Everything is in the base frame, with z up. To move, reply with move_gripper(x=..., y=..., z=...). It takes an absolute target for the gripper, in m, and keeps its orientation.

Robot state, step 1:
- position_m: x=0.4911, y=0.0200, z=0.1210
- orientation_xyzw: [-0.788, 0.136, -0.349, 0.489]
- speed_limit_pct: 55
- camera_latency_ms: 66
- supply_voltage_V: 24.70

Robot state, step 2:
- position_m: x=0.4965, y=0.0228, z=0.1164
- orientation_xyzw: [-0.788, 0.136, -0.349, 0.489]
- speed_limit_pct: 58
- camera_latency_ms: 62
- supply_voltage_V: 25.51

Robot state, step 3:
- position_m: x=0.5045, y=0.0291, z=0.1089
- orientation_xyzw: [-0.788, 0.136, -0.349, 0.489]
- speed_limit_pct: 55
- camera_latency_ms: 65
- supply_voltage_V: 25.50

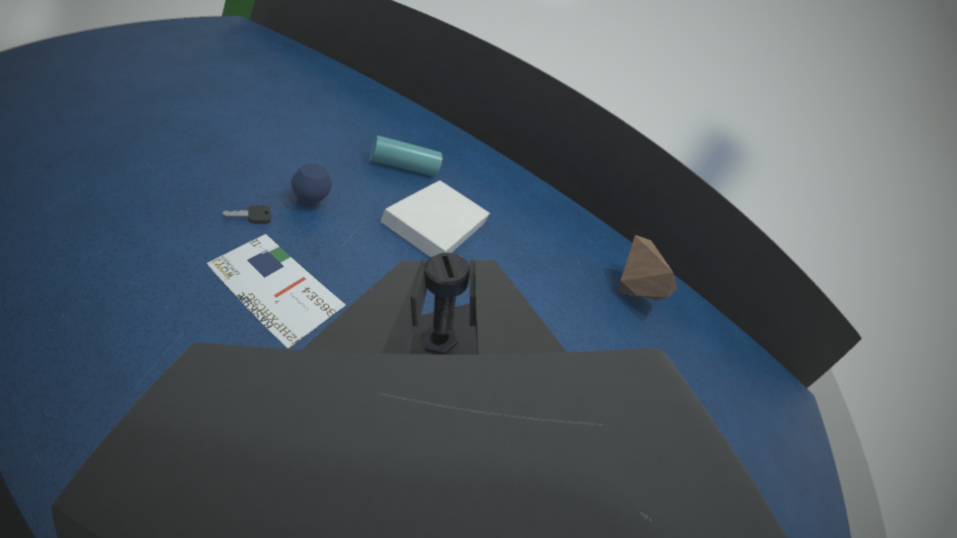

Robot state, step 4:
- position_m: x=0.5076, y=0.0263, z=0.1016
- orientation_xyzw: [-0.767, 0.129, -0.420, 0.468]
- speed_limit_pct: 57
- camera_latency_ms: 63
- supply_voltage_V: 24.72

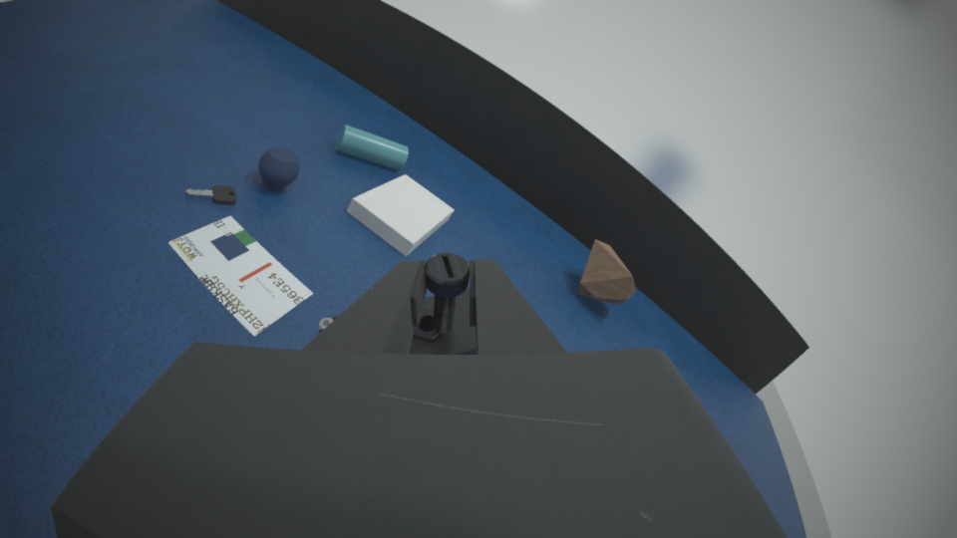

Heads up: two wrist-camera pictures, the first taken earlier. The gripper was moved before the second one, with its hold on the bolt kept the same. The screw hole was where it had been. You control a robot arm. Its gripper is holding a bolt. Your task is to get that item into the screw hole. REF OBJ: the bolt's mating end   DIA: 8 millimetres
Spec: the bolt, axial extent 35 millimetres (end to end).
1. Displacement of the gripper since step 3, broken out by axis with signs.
x=0.0031, y=-0.0028, z=-0.0073

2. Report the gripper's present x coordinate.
0.5076 m

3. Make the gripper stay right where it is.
move_gripper(x=0.5076, y=0.0263, z=0.1016)

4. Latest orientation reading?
[-0.767, 0.129, -0.420, 0.468]
